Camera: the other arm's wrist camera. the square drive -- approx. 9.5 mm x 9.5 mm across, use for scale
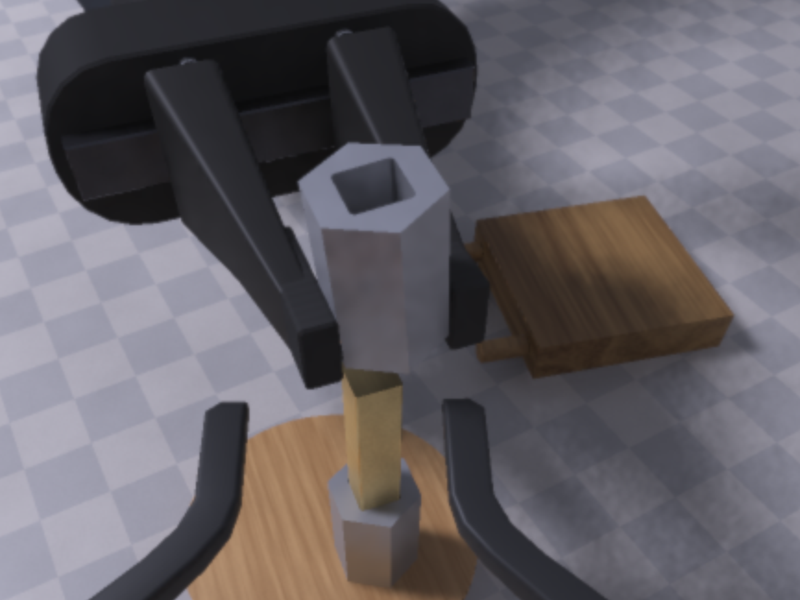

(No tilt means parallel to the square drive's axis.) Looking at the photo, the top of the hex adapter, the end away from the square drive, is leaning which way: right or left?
left
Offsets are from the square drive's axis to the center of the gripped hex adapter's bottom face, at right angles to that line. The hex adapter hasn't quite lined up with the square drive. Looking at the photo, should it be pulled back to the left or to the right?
It should be pulled back to the left.
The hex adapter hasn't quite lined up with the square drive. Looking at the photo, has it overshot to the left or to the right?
It has overshot to the right.
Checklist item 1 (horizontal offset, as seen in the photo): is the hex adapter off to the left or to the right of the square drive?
Right
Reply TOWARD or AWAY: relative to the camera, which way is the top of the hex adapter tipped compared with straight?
TOWARD
